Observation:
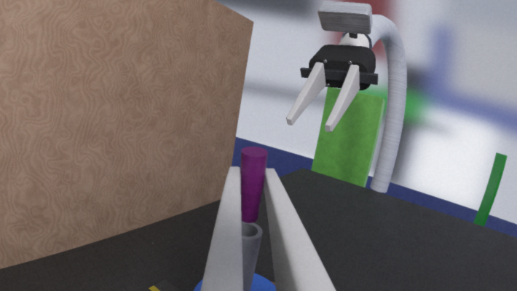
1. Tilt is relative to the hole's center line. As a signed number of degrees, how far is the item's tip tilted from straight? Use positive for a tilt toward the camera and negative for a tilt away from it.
-5°

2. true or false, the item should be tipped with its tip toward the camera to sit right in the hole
true

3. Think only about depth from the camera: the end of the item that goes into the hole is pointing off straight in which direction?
Away from the camera

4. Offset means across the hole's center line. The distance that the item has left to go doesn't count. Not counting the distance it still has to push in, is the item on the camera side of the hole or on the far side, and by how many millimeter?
On the far side, 2 mm.

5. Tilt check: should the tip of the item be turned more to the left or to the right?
left

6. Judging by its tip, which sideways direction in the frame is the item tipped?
Right
